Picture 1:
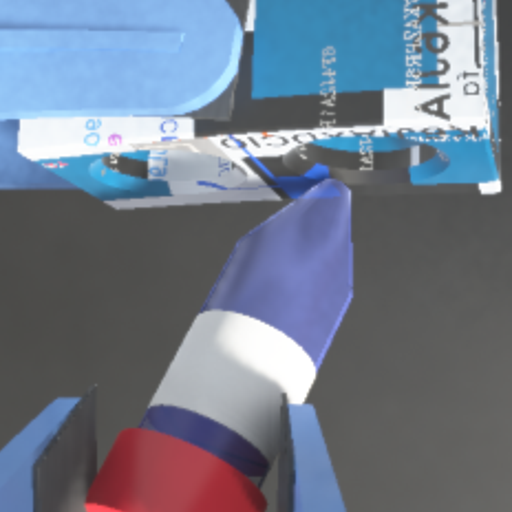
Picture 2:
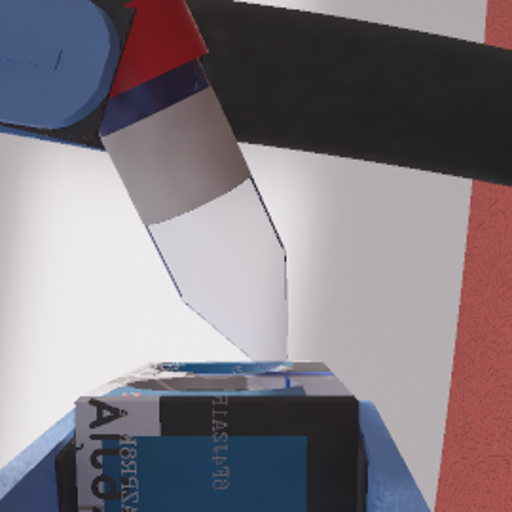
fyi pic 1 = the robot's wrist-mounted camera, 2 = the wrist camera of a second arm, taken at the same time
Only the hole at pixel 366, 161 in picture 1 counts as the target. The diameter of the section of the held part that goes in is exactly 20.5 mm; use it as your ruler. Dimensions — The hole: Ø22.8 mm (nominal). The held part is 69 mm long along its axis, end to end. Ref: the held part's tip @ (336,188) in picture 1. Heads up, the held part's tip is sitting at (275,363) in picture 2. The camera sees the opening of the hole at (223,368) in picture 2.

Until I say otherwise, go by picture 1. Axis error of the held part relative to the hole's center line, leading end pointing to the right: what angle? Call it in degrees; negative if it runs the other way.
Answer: +21
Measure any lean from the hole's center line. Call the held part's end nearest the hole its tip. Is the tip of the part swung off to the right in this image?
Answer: Yes.
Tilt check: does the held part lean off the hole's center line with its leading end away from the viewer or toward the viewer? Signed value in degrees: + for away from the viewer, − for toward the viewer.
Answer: +21
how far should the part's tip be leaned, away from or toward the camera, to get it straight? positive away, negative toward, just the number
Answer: -21°
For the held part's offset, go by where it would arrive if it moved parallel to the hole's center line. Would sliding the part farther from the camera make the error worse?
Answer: Yes
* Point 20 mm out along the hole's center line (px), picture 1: (365,284)
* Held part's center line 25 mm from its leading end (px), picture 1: (276,305)
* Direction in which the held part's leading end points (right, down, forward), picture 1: [0.41, -0.85, 0.32]
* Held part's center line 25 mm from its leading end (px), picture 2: (217,242)
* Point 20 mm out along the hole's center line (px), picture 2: (223,263)
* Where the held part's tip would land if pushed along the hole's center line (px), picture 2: (275,370)
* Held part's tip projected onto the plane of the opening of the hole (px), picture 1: (336,180)
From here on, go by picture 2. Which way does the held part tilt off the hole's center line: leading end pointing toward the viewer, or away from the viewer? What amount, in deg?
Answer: 18° away
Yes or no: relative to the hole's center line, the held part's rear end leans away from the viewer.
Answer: No
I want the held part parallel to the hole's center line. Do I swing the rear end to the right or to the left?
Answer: Right
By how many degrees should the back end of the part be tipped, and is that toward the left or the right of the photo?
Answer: 24°, toward the right.
